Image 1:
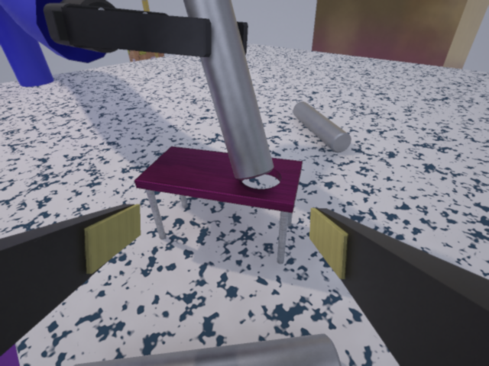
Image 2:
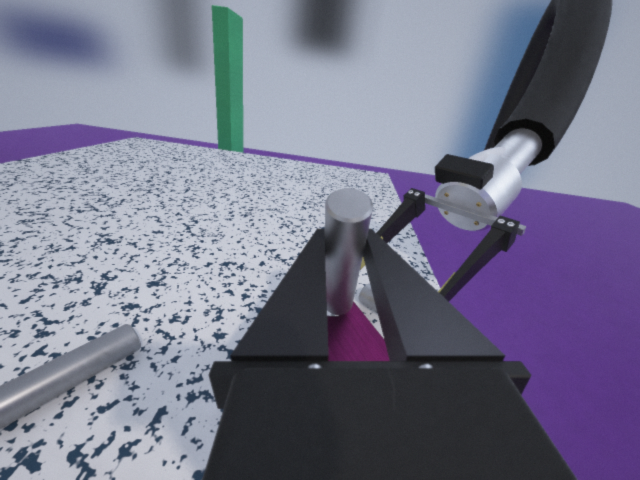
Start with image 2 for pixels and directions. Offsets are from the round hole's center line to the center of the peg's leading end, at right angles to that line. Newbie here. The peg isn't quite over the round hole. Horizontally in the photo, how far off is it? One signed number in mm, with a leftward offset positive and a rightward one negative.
-6 mm
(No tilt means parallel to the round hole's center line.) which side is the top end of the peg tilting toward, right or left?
left
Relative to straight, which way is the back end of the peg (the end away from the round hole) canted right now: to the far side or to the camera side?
Camera side
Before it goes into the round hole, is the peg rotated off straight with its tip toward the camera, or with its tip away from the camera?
It's rotated with its tip away from the camera.
